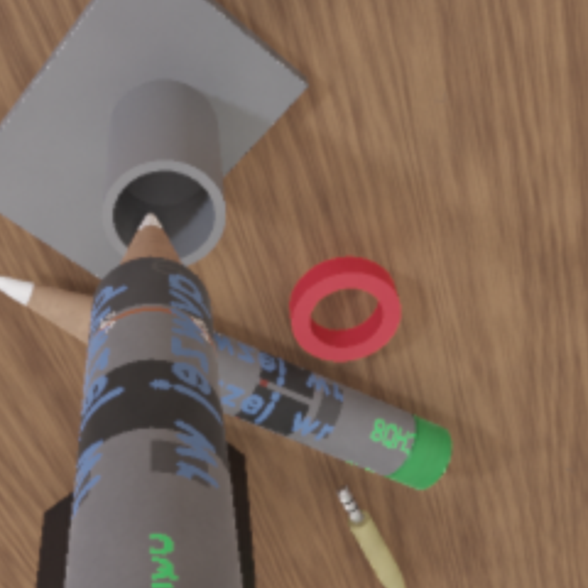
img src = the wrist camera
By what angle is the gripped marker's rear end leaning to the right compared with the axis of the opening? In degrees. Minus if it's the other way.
1
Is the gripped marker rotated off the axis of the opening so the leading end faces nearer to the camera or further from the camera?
Further
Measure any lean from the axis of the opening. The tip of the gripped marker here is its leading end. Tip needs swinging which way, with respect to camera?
Toward the camera.
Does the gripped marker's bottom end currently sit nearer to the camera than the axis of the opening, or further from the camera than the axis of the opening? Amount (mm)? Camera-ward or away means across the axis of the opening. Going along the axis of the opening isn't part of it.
Nearer, 6.4 mm
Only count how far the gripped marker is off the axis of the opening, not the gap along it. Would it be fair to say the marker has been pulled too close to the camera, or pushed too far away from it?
pulled
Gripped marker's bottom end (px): (150, 219)
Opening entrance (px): (163, 217)
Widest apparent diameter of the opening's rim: 103 px
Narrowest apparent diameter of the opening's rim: 90 px
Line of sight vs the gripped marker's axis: 22°
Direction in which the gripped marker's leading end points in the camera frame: [0.00, -0.57, 0.82]
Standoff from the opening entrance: 11.5 mm
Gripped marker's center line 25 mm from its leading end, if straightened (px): (149, 301)
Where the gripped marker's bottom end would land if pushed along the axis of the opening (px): (151, 186)
